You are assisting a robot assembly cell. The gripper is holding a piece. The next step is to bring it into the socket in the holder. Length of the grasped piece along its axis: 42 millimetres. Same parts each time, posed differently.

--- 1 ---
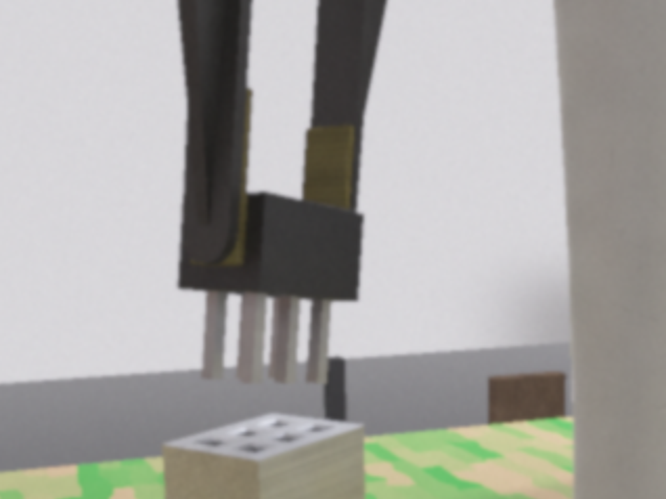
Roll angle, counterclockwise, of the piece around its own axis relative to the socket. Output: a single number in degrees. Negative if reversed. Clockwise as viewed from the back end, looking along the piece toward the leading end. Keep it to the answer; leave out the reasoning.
-1

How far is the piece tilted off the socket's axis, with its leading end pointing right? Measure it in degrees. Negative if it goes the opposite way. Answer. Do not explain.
-5

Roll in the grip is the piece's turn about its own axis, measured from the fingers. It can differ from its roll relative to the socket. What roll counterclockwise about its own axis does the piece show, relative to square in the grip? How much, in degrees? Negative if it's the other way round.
-2
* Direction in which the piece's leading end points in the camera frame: [-0.06, 1.00, 0.05]
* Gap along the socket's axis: 13.0 mm

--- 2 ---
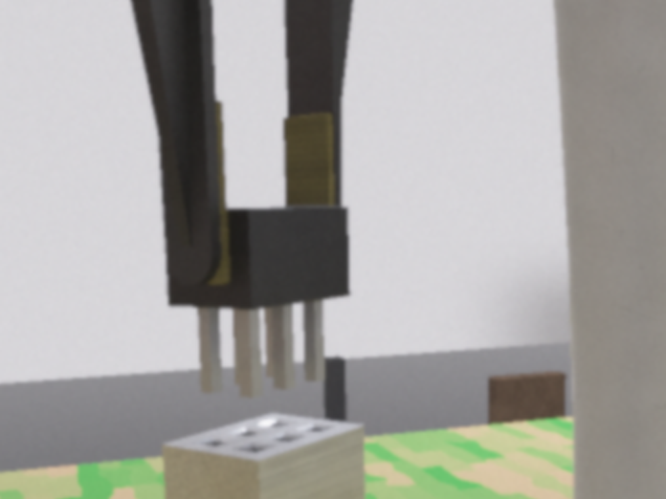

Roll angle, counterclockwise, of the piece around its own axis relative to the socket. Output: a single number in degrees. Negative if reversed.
0

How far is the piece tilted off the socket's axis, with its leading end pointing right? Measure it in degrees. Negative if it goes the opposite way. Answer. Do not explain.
0

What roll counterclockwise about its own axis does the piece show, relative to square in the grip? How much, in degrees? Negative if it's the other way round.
0
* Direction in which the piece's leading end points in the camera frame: [0.03, 0.99, 0.16]
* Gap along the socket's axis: 11.8 mm

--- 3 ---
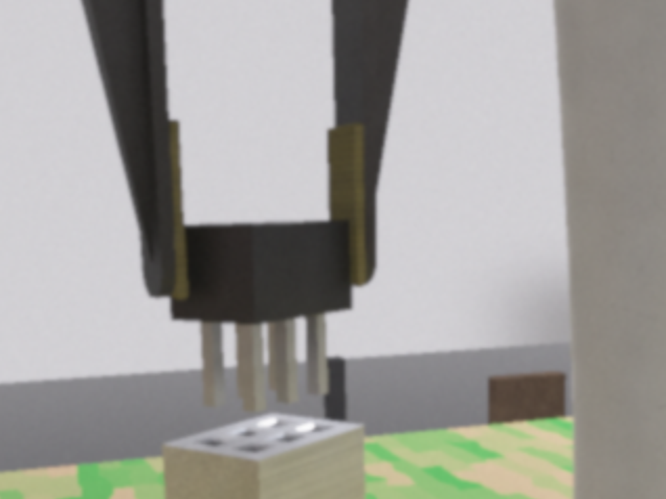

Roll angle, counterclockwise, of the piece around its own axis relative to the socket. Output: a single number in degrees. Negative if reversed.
0

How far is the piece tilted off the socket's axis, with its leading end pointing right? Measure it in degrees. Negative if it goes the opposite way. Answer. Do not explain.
0

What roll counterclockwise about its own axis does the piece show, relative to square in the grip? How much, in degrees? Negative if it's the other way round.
25
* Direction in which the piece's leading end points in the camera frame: [0.03, 0.99, 0.16]
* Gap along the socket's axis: 8.6 mm

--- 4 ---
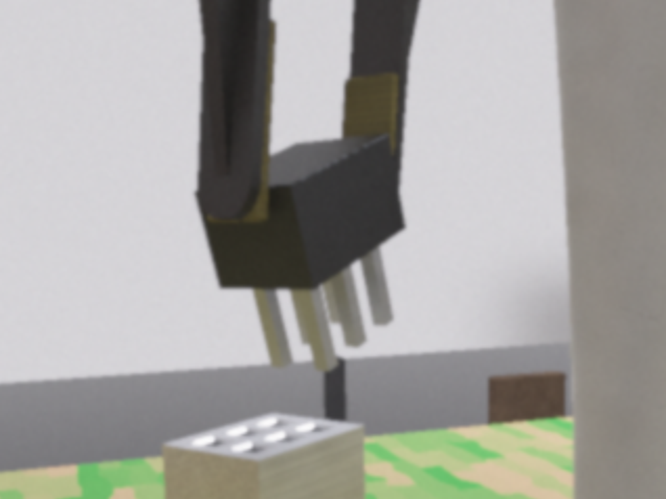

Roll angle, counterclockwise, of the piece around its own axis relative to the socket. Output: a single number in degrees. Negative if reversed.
0

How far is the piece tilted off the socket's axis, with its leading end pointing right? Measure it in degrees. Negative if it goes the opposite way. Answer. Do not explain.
11

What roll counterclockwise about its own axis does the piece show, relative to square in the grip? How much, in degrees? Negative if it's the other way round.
0
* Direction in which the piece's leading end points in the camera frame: [0.22, 0.90, 0.39]
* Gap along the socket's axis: 23.0 mm

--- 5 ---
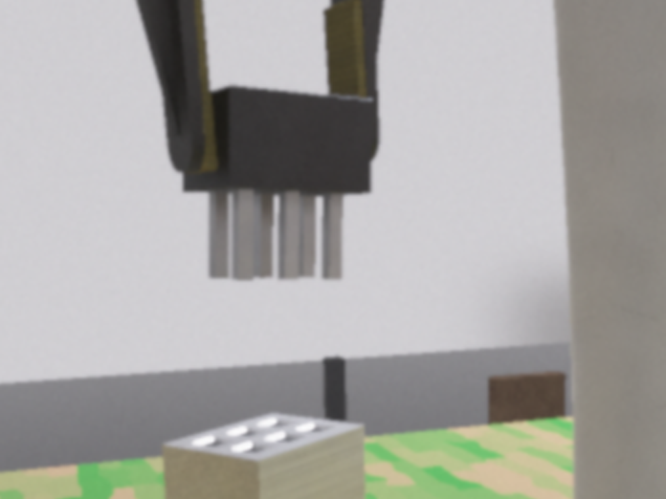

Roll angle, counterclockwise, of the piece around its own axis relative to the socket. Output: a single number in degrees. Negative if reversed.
-22

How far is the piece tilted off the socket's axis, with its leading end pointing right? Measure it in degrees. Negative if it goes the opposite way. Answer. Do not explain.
-2

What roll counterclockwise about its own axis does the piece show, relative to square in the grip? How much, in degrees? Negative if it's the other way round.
0
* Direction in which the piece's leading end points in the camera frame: [-0.01, 0.99, 0.14]
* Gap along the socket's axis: 36.7 mm

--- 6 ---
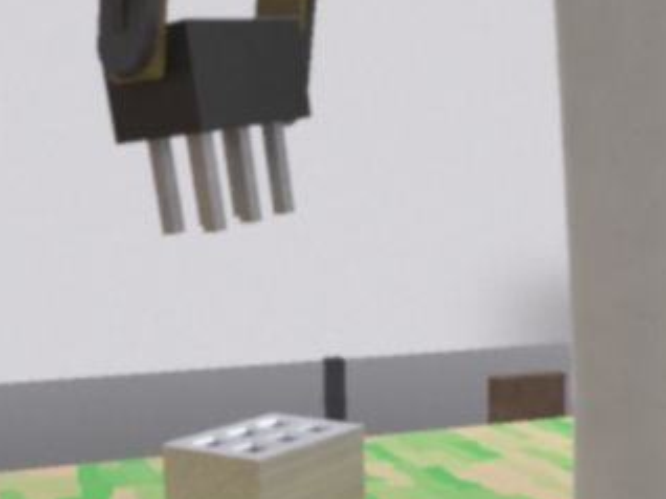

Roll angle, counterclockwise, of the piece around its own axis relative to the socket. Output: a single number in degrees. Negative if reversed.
0

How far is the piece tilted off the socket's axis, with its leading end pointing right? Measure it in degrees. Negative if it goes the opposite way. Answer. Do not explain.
6

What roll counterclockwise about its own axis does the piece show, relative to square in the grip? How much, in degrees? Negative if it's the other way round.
0
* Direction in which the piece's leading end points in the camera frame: [0.13, 0.96, 0.26]
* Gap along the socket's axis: 50.1 mm

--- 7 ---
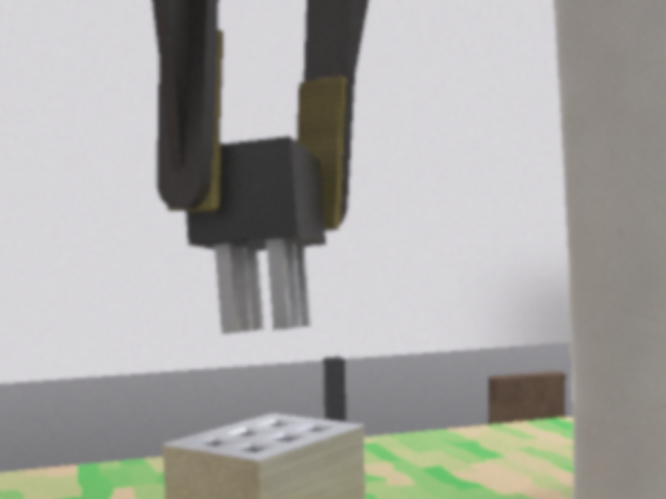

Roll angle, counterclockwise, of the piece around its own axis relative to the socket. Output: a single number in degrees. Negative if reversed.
26

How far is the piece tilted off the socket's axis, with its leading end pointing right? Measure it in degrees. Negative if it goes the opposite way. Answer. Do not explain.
3

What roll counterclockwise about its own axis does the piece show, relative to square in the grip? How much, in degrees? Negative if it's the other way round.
26
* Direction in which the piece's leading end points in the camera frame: [0.08, 1.00, 0.06]
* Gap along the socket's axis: 24.7 mm

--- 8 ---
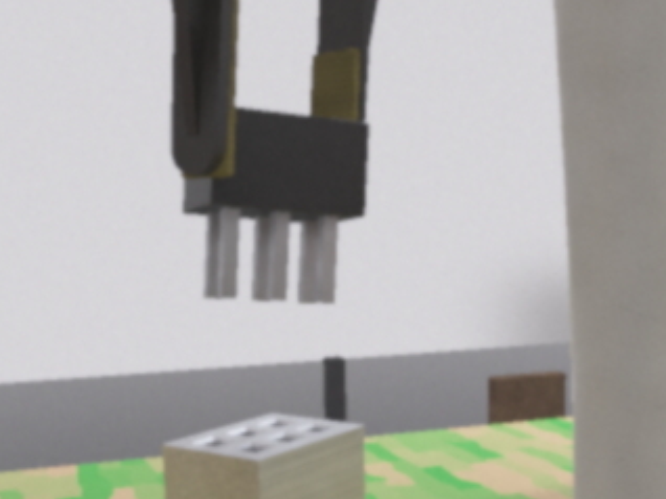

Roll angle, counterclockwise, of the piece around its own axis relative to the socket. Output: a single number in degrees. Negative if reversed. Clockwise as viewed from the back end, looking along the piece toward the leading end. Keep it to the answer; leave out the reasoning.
-32

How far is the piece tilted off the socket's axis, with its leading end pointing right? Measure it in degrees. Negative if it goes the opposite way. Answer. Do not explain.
-4

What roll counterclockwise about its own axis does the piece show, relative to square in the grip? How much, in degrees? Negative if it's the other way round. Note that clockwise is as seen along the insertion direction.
-32
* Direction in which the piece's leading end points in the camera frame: [-0.04, 1.00, 0.06]
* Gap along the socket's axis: 31.7 mm
